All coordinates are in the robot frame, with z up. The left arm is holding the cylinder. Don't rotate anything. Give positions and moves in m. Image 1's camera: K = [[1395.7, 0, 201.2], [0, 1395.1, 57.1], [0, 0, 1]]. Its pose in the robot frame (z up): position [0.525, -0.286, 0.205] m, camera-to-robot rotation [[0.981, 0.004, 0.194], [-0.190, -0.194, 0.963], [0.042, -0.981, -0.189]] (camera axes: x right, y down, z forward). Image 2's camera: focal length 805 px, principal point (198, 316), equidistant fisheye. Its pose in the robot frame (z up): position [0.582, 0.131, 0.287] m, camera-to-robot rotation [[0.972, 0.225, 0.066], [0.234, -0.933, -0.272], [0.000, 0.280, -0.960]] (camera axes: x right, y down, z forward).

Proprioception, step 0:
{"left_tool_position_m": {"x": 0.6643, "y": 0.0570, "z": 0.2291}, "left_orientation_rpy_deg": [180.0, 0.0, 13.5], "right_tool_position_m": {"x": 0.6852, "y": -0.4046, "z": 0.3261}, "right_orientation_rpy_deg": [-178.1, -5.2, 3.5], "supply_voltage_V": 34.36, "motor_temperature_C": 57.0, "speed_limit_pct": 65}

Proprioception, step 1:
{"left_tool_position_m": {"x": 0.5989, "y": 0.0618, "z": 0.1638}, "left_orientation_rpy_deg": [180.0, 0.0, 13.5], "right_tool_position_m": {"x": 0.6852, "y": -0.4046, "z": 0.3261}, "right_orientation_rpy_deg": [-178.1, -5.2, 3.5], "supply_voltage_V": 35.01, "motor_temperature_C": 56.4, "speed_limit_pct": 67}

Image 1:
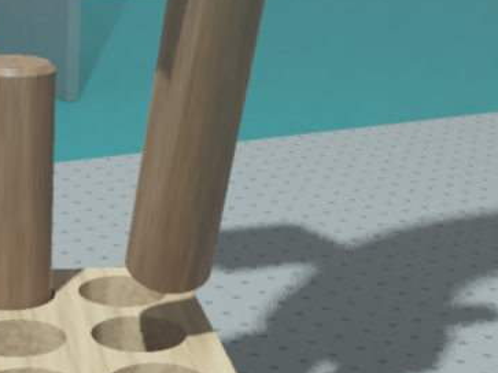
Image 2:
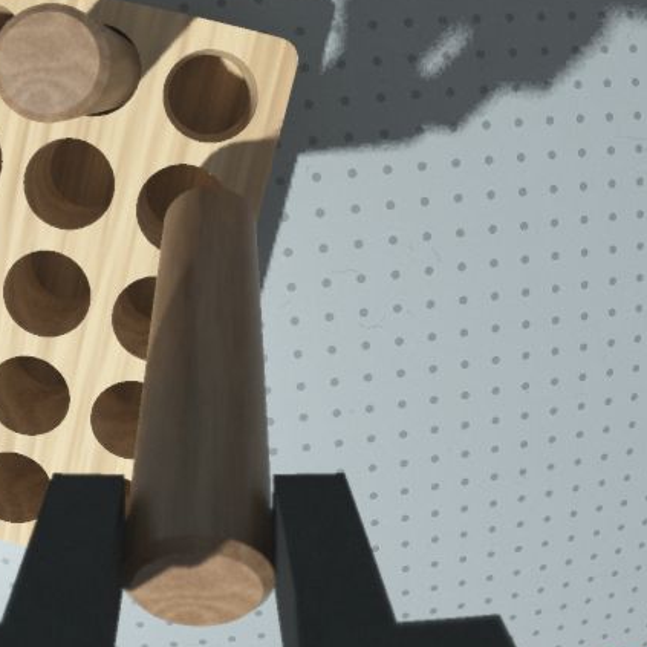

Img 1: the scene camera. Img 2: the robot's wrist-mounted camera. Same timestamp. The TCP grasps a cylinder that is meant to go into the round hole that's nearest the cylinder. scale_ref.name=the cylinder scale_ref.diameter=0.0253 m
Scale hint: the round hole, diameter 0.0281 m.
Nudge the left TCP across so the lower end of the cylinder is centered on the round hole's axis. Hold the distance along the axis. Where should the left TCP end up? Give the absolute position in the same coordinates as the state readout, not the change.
{"x": 0.5910, "y": 0.0607, "z": 0.1638}

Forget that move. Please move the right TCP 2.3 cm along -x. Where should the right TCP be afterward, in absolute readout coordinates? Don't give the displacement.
{"x": 0.6622, "y": -0.4046, "z": 0.3261}

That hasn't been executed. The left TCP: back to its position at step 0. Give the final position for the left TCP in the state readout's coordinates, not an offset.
{"x": 0.6643, "y": 0.0570, "z": 0.2291}

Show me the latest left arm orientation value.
[180.0, 0.0, 13.5]
